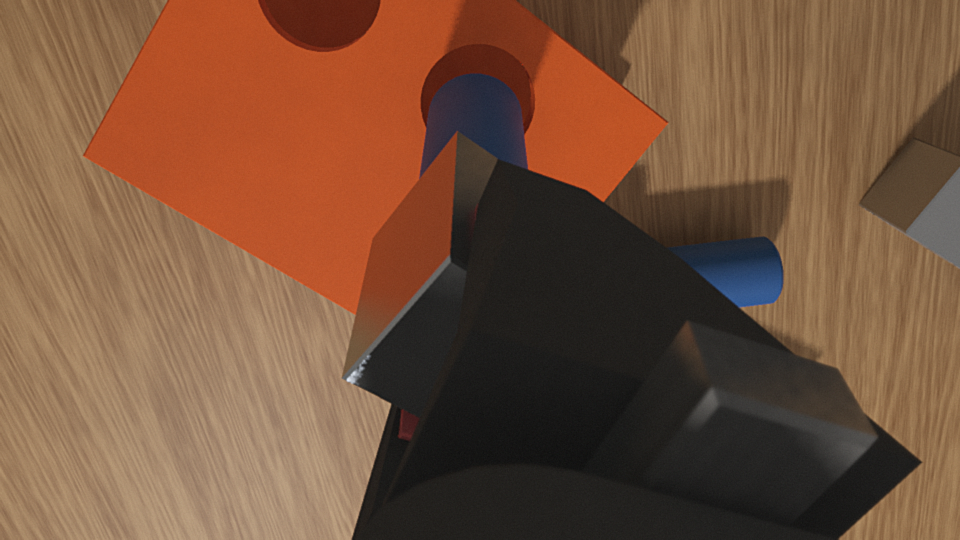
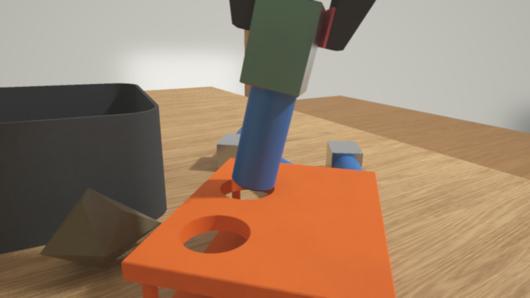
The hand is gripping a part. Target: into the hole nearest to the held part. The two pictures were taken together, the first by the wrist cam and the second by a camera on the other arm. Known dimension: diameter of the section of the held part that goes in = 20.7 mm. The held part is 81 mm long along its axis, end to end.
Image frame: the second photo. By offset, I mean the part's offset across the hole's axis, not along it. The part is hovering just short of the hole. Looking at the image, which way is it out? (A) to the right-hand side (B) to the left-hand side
A
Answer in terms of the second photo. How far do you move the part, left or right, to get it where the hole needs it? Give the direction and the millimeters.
2.5 mm left
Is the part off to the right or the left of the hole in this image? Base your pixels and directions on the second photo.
The right
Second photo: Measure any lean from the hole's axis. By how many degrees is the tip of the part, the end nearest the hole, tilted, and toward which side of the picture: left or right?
12° to the left
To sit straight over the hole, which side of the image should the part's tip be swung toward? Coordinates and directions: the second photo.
Right
